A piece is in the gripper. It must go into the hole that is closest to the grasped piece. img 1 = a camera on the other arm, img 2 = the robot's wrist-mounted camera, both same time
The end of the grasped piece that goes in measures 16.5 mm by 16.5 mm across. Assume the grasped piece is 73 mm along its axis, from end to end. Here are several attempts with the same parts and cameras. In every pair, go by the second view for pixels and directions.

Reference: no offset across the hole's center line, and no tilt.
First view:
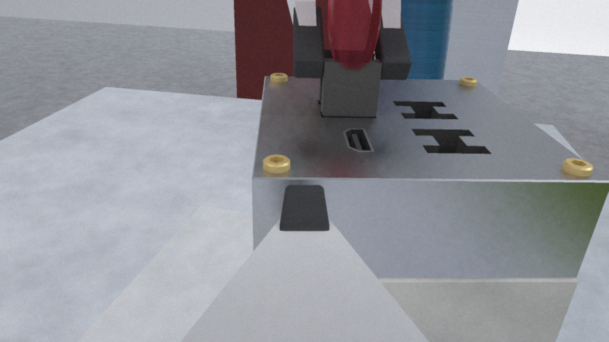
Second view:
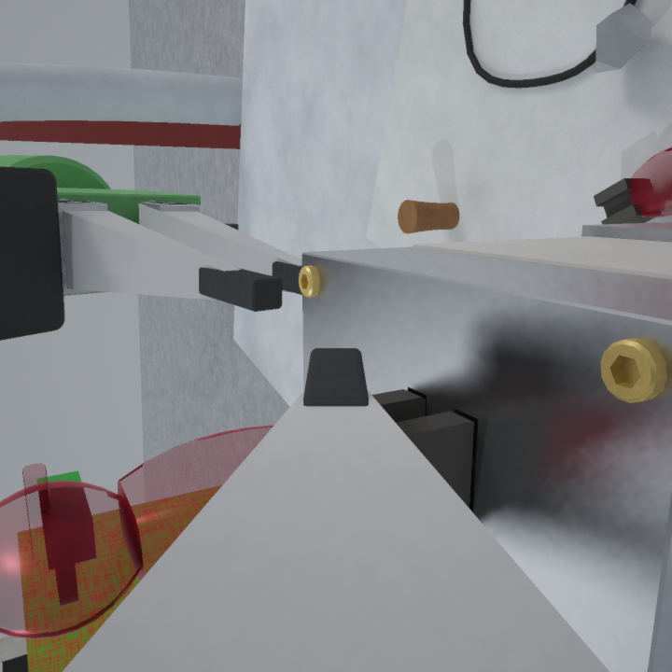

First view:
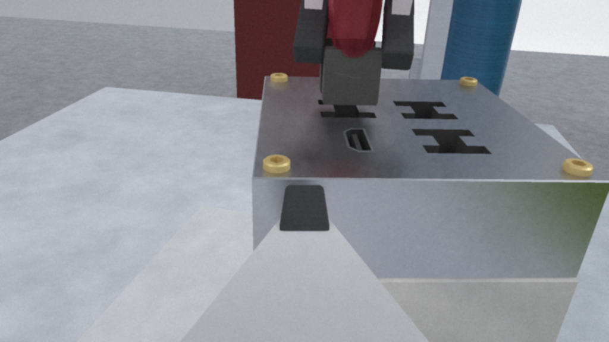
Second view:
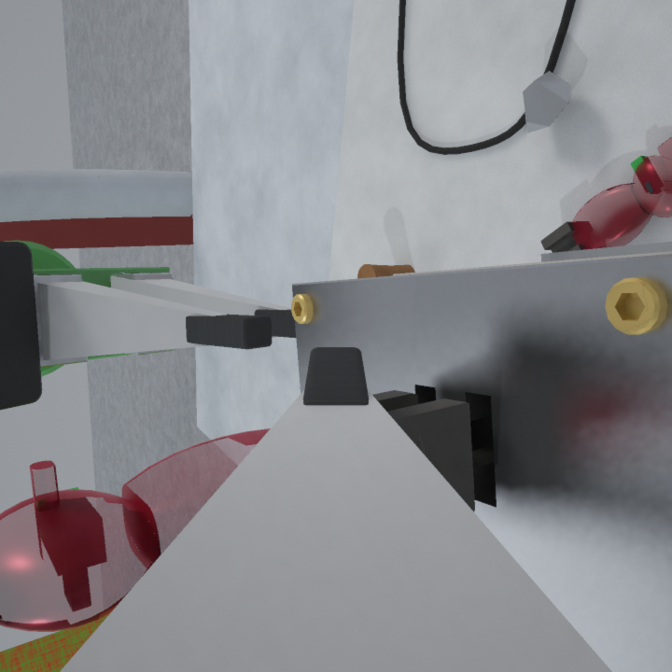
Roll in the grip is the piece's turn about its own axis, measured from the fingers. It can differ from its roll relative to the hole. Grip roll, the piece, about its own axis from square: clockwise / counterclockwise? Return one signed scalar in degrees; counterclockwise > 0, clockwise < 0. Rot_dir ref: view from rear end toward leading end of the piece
9
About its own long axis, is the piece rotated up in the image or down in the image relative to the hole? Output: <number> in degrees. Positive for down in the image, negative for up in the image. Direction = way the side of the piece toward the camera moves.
0
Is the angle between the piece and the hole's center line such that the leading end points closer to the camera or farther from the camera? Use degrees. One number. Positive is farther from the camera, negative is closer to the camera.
0
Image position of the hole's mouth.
(453, 442)
